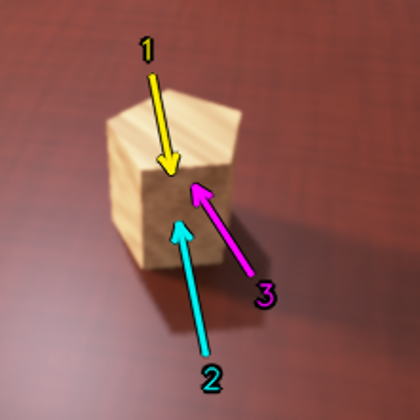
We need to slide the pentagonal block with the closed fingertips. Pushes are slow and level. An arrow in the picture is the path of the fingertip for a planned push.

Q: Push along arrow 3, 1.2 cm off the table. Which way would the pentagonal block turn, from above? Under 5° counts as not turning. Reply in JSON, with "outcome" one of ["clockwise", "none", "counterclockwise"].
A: {"outcome": "counterclockwise"}
